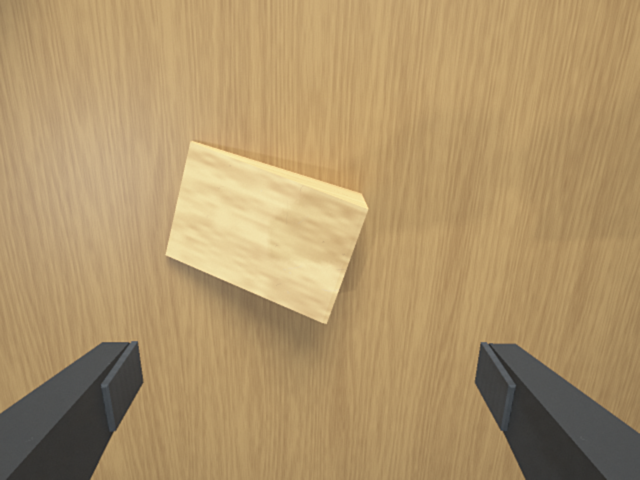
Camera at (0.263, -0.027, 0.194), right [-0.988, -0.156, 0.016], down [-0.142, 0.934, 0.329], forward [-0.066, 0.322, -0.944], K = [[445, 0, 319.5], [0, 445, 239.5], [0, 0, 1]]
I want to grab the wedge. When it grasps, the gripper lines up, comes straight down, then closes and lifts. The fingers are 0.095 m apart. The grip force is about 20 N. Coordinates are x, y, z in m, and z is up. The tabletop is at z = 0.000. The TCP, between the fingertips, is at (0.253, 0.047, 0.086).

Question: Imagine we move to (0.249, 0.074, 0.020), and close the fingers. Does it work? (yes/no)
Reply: no

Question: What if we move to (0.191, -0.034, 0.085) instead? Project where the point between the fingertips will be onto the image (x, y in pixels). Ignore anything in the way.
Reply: (618, 105)

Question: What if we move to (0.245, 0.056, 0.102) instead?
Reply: (333, 432)
